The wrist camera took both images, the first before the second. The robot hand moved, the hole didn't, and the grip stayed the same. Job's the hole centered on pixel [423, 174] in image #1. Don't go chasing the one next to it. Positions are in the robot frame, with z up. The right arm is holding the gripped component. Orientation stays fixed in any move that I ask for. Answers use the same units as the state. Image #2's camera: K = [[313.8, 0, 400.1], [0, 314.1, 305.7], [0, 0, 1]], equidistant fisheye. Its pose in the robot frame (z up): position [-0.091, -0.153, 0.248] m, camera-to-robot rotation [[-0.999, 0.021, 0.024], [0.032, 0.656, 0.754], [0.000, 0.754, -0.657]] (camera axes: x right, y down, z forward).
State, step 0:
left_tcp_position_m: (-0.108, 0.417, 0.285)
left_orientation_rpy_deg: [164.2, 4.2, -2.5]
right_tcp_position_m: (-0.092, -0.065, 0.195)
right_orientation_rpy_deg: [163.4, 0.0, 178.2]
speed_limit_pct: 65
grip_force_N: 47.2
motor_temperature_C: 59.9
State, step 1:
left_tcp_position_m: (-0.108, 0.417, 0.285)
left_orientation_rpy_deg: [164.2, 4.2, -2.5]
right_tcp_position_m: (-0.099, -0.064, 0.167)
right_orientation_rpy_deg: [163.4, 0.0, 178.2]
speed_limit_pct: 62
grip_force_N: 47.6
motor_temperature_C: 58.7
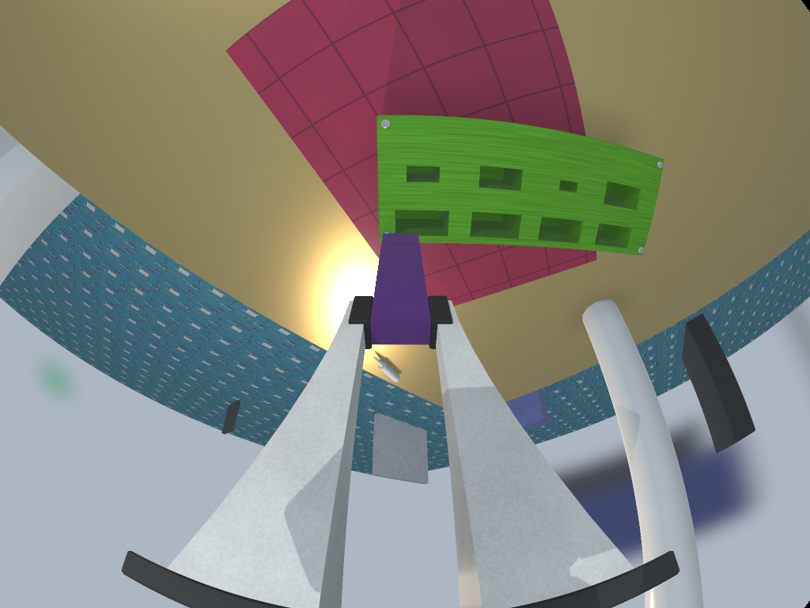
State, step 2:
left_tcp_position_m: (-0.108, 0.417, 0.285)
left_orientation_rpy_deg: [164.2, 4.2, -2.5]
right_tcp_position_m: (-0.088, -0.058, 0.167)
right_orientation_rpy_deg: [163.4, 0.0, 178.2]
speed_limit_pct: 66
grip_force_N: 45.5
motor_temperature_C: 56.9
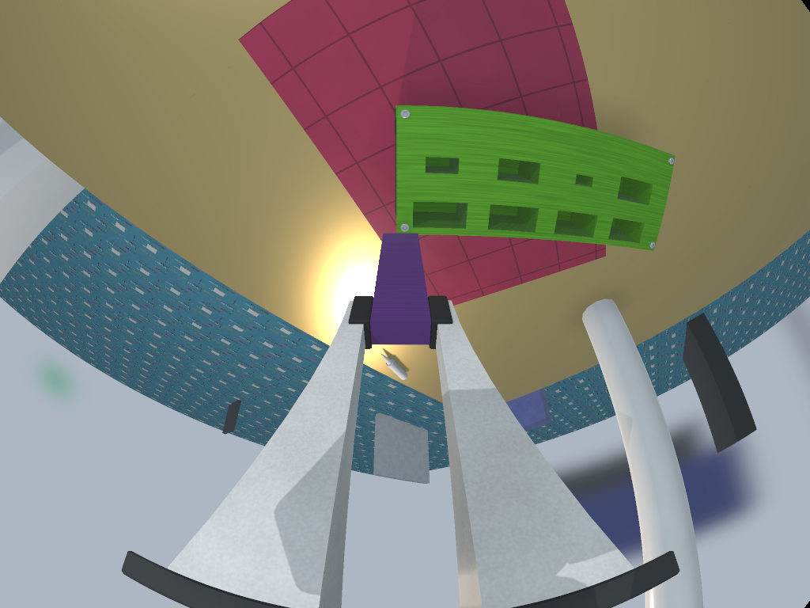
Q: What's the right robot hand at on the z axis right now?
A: 0.167

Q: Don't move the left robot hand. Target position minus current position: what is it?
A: (0.000, 0.000, 0.000)
